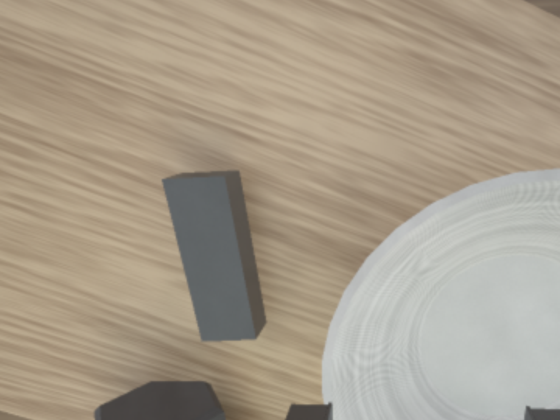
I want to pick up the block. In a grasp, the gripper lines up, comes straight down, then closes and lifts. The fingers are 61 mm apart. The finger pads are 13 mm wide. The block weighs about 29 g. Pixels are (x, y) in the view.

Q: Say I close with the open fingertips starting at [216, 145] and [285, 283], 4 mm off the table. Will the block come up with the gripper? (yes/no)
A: no
